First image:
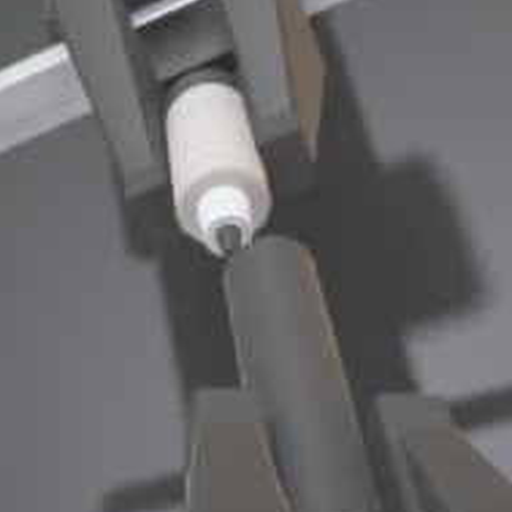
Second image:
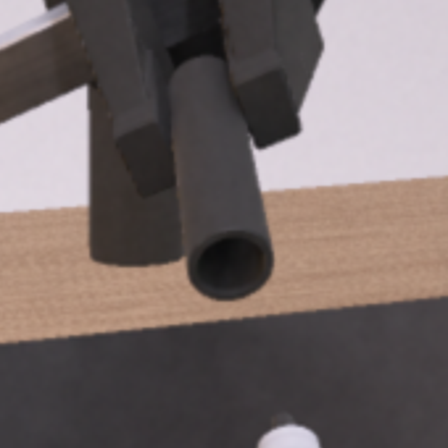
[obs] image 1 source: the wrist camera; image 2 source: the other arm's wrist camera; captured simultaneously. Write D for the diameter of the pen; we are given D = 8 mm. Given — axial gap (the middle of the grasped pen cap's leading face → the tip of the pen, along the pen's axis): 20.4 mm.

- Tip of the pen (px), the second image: [282, 420]
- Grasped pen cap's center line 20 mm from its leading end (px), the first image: [289, 367]

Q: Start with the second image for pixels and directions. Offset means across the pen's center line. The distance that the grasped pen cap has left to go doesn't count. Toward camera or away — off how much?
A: 9.9 mm toward the camera.
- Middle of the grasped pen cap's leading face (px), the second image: [230, 266]
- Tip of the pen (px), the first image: [231, 254]
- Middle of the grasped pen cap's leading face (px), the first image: [268, 272]
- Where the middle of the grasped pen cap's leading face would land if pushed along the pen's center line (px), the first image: [250, 192]
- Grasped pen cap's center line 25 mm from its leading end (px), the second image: [215, 170]
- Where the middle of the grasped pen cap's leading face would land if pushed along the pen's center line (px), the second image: [245, 363]

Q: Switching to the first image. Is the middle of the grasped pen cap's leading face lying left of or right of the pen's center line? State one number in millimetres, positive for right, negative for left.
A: +4.3

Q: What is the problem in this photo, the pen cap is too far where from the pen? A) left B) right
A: B
